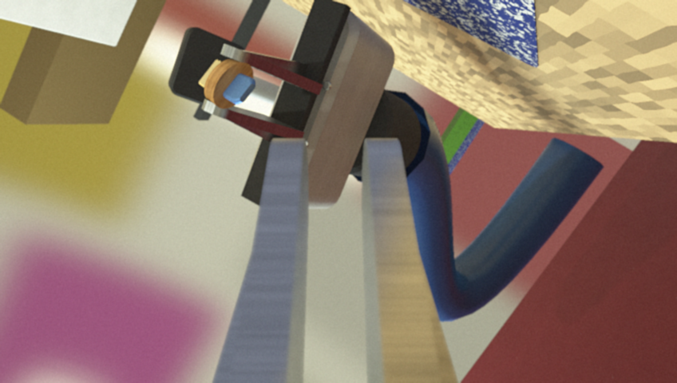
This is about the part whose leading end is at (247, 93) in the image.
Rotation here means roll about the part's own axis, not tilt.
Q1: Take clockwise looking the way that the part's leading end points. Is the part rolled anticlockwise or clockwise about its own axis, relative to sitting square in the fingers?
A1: Anticlockwise
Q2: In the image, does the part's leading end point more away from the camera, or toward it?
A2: Toward
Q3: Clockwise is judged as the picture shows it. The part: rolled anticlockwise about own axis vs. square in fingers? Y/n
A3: No
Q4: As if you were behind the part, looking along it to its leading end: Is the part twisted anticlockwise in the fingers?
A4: Yes
